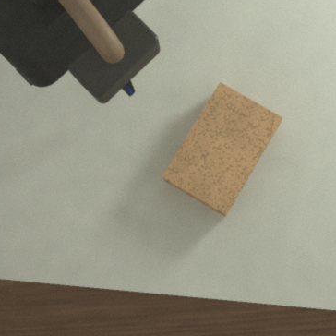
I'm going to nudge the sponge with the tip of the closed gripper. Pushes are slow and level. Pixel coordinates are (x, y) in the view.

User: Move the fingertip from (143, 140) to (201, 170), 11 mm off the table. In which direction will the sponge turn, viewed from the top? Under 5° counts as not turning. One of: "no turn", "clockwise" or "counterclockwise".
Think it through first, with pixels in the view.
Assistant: In the view, it goes mostly right.
The center of mass is at (222, 150).
The push's line passes below the center of mass.
Pushing right, below the center of mass, turns it counterclockwise.
Answer: counterclockwise
